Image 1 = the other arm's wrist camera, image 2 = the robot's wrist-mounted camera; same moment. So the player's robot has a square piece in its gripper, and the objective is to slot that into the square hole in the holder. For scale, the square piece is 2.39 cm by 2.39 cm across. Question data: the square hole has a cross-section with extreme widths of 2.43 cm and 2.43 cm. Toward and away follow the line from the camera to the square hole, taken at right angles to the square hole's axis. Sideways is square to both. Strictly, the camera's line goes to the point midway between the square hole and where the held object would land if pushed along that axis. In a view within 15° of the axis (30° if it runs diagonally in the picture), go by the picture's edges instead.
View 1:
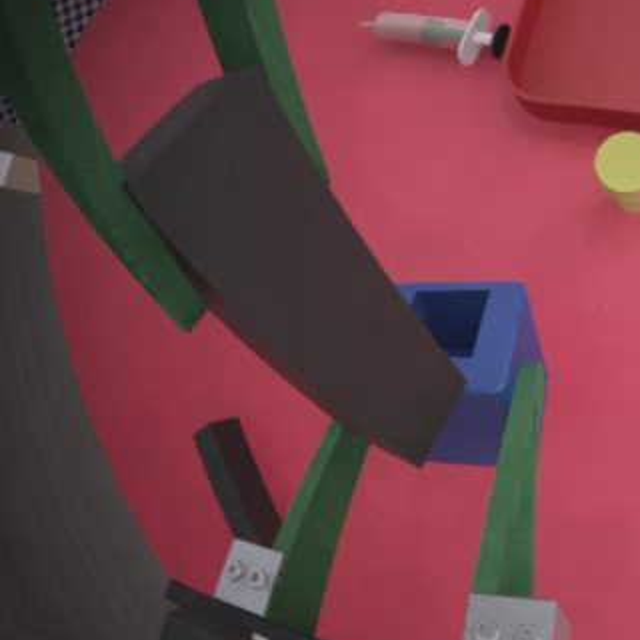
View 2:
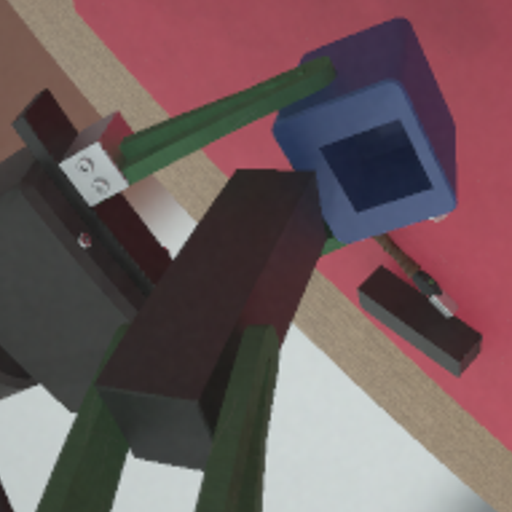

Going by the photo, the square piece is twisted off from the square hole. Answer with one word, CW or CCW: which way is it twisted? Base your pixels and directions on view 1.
CW

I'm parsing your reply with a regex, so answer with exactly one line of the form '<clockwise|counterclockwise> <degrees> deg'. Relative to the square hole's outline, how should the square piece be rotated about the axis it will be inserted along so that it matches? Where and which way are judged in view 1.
counterclockwise 19 deg

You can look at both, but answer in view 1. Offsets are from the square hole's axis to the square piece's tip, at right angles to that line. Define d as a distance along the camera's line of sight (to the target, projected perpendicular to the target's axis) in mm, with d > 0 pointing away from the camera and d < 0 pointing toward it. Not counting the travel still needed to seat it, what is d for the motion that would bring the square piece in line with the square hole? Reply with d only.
23

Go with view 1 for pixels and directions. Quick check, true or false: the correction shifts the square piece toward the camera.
False

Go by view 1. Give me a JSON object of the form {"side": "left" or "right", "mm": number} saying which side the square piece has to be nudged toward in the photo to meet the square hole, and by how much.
{"side": "right", "mm": 19}

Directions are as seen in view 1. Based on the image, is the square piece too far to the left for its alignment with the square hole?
Yes
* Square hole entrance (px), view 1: (441, 321)
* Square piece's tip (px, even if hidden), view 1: (408, 409)
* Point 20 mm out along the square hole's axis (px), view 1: (418, 270)
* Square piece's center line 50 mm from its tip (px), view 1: (281, 276)
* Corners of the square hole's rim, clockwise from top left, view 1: (416, 291), (490, 290), (472, 357), (391, 355)
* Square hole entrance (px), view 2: (376, 168)
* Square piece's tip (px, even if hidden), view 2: (282, 204)
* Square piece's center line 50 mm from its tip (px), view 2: (218, 321)
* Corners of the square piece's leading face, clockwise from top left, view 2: (239, 169), (314, 171), (325, 238), (253, 234)
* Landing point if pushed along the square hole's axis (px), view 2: (283, 199)
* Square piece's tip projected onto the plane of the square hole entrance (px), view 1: (412, 414)

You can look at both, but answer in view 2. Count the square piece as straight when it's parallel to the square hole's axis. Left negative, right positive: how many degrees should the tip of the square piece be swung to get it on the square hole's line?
-8°

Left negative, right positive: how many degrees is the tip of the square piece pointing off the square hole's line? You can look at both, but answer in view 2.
8°
